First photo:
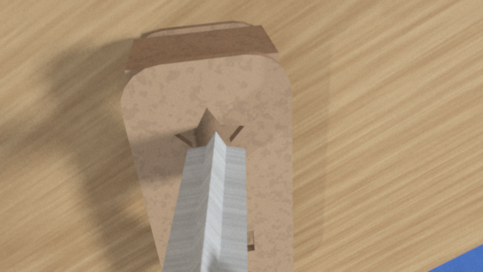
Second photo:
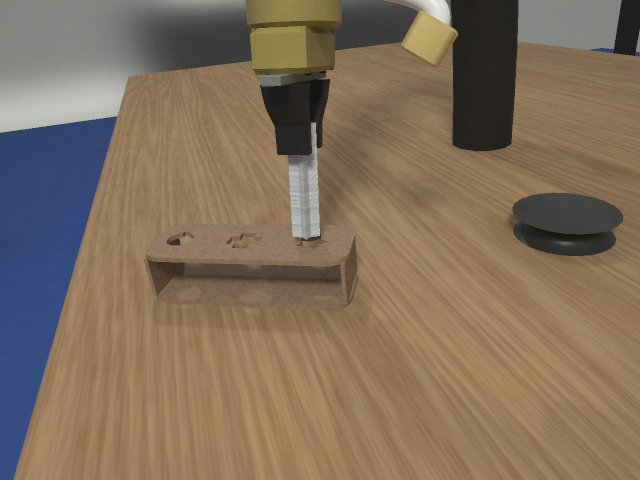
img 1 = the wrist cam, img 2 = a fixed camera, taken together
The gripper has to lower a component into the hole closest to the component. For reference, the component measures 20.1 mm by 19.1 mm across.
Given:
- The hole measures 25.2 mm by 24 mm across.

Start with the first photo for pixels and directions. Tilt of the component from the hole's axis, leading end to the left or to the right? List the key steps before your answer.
Leading end at [216, 157]
30 mm back along its center line: [211, 214]
If it were straight, that would be at [225, 215]
The difference has a component of 13.8 px to the left
At about 3.48 px/mm, that's 13.8 / 3.48 = 4.0 mm
Its tail end leans asin(4.0 / 30) = 8° that way, so its leading end points to the right
Answer: Right

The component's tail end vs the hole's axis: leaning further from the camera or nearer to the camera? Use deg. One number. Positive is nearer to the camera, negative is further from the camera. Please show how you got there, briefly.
Leading end at [216, 157]
30 mm back along its center line: [211, 214]
If it were straight, that would be at [225, 215]
The difference has a component of 1.9 px nearer to the camera
At about 2.61 px/mm, that's 1.9 / 2.61 = 0.7 mm
Its tail end leans asin(0.7 / 30) = 1° that way, so its leading end points further from the camera
Answer: 1

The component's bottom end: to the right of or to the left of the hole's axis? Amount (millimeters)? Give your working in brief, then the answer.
Leading end at [216, 157], hole at [210, 140]
Gap along the axis ≈ 6.0 mm
Pushed straight in, it lands at [215, 147]
Its miss has a component of 3.4 px to the right
Scale that way ≈ 2.77 px/mm
Offset = 3.4 / 2.77 = 1.2 mm
Answer: 1.2 mm right

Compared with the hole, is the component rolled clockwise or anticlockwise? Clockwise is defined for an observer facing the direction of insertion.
Clockwise

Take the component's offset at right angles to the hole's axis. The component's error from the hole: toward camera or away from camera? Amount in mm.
Away from camera, 3.6 mm.

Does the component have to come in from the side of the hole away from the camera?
Yes

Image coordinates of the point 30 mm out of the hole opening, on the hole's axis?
[218, 193]

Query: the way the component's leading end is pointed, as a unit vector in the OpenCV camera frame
[0.00, -0.50, 0.87]

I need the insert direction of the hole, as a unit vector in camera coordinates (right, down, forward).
[-0.14, -0.51, 0.85]

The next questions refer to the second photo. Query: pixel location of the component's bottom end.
[306, 235]

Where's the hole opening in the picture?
[312, 241]

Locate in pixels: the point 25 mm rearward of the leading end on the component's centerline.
[304, 202]

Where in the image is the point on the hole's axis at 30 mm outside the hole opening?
[308, 204]

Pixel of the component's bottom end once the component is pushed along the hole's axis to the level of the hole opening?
[307, 242]
